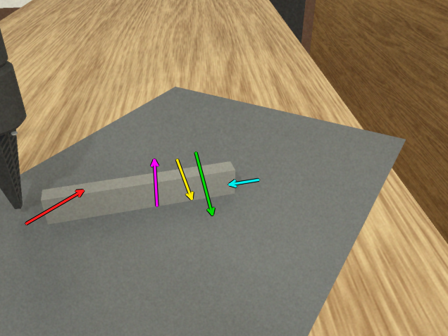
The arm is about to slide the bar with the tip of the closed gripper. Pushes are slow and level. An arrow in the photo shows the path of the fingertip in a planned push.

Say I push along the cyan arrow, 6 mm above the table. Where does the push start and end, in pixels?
From (258, 179) to (229, 184)

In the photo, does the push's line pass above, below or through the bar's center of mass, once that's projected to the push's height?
Through it

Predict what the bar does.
It slides along with almost no turn.
